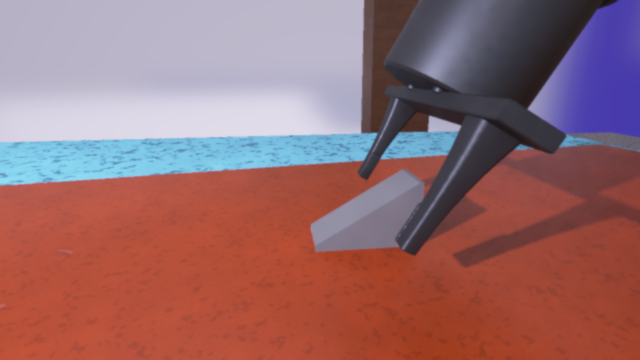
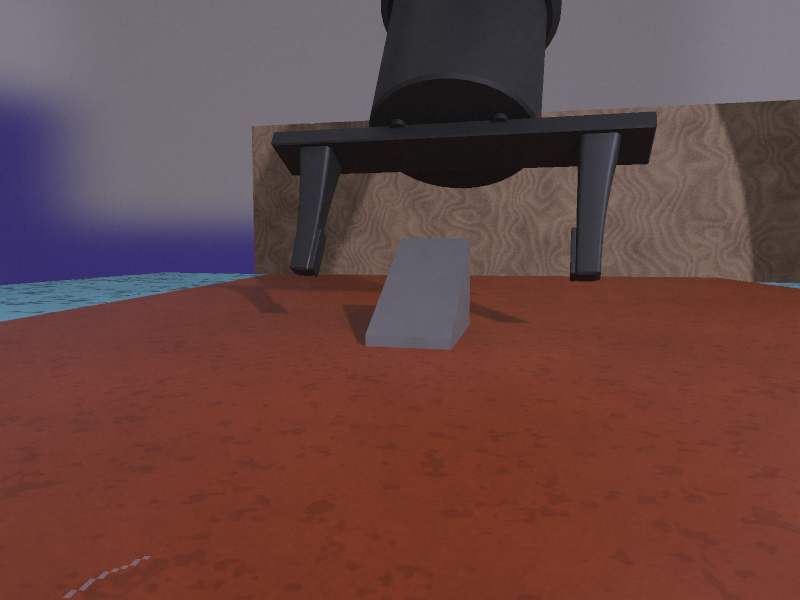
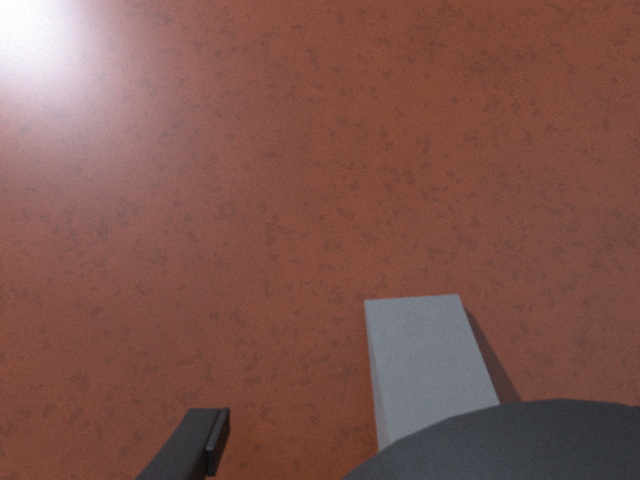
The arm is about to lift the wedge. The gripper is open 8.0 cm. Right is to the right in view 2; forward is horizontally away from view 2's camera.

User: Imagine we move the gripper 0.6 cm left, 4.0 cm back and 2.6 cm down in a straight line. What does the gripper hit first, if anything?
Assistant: The table
